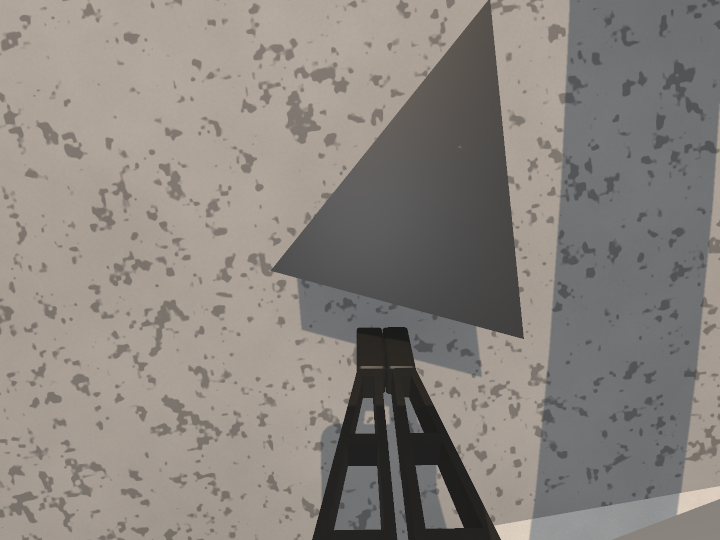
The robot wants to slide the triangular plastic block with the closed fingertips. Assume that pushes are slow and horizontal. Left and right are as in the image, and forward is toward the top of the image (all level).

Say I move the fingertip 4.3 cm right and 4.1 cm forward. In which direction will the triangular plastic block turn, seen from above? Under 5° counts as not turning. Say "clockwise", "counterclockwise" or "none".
counterclockwise

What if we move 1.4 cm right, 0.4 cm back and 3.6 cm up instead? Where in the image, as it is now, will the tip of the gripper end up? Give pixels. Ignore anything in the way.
(439, 393)
